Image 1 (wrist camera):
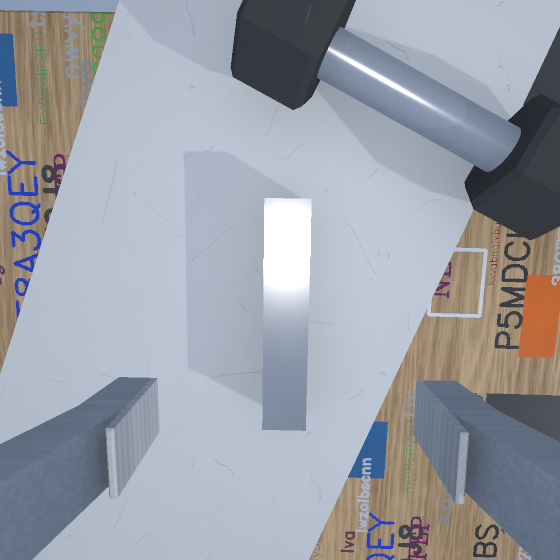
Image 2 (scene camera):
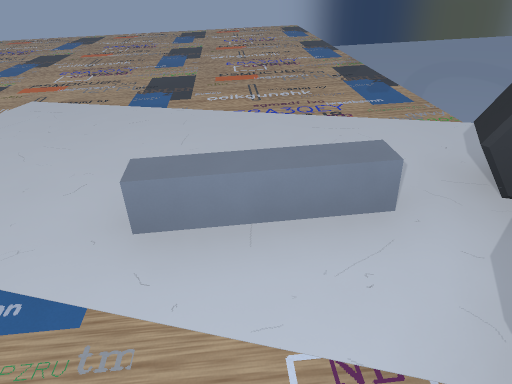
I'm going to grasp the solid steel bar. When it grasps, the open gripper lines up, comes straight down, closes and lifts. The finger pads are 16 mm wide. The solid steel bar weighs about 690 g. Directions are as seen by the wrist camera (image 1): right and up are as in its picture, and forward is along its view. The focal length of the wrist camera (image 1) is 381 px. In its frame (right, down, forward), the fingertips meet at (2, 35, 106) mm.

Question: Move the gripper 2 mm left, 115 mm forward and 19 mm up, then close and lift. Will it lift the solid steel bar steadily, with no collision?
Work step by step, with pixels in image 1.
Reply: Open fingertips: (218, 306) and (340, 307)
Their height above the table: 13 mm
Way in: clear.
The fingers overlap it by 15 mm from their tips.
Width at the pads: 24 mm
Once gripped, the pads press on it head-on.
Weight: about 690 g
Center of mass: (285, 313), 3 mm horizontally from the middle of where it's gripped
The pads can hold that.
Answer: Yes
